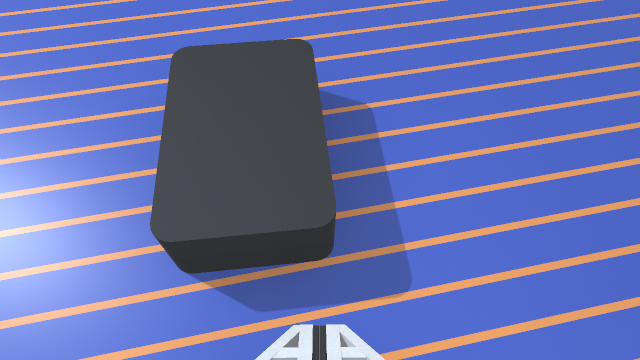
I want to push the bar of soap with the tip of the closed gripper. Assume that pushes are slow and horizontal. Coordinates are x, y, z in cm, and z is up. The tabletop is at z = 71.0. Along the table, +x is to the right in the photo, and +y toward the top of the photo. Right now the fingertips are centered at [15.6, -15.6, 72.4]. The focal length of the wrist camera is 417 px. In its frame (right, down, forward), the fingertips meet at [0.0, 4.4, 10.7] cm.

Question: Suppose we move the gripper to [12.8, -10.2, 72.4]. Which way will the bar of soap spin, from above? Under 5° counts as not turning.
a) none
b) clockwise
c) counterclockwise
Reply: b

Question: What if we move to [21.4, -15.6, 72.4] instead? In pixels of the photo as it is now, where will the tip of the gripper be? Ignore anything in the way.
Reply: [544, 349]

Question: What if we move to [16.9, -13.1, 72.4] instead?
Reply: [364, 257]

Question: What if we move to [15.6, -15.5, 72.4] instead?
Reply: [319, 344]

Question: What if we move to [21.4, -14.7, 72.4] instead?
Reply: [537, 314]

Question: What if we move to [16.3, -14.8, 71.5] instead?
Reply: [343, 324]

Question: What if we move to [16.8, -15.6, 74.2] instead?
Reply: [375, 331]
